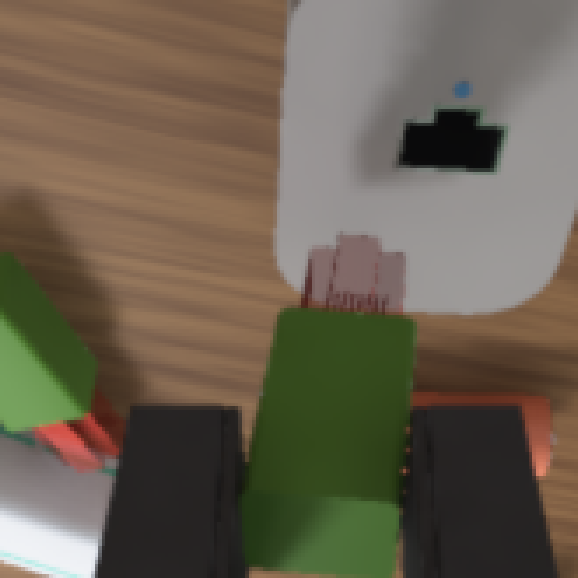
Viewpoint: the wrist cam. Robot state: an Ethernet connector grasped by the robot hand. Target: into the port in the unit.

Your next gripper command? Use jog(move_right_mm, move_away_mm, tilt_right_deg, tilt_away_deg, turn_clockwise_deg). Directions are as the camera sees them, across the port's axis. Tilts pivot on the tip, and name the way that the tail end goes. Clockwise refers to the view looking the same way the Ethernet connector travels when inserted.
jog(11.9, -11.0, 5, 9, 4)
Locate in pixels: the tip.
(358, 270)
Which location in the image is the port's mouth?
(450, 147)
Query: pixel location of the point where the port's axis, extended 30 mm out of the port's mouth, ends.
(467, 337)
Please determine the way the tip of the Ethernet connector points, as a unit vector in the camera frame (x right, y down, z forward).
[0.11, -0.71, 0.70]
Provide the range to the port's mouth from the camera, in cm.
14.3 cm
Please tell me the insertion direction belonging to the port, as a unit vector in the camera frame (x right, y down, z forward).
[0.00, -0.81, 0.59]
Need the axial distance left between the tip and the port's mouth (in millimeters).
8.7
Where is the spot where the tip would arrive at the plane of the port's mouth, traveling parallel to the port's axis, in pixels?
(357, 221)
